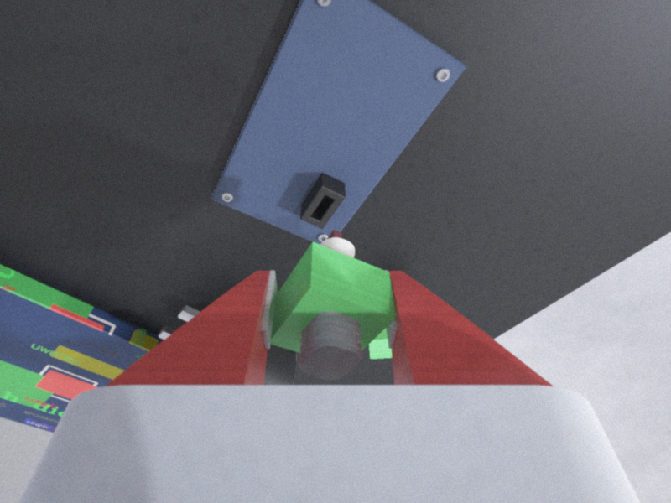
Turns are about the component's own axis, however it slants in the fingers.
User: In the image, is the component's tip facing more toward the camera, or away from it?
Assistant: away

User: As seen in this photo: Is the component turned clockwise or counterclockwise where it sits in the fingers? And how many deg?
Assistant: clockwise, 28°

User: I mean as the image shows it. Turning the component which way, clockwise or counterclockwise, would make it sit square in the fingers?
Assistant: counterclockwise

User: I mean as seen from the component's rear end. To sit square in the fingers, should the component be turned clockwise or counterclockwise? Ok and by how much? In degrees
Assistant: counterclockwise, 28°

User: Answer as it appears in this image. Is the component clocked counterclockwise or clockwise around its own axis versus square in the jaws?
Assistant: clockwise
